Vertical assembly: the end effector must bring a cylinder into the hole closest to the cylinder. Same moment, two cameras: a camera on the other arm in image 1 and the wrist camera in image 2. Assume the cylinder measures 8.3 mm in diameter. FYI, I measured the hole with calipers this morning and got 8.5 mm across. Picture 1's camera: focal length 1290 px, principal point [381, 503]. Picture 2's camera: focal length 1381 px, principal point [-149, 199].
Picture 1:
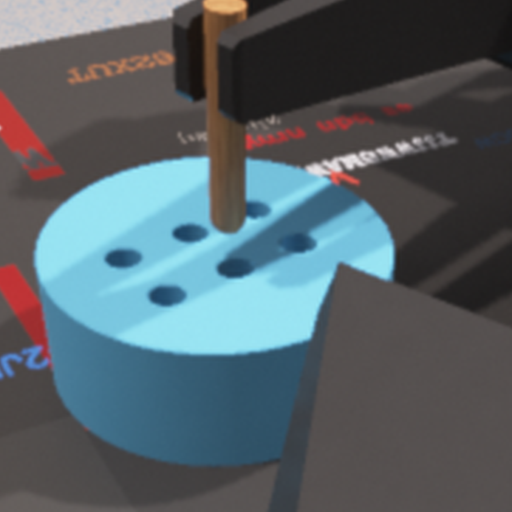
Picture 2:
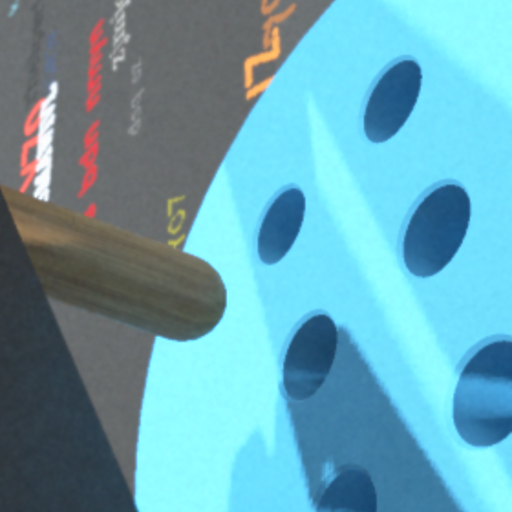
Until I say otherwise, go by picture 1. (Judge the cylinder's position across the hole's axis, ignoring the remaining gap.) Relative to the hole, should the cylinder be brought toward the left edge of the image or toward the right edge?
It should be brought toward the right edge.

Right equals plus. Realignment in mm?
1 mm
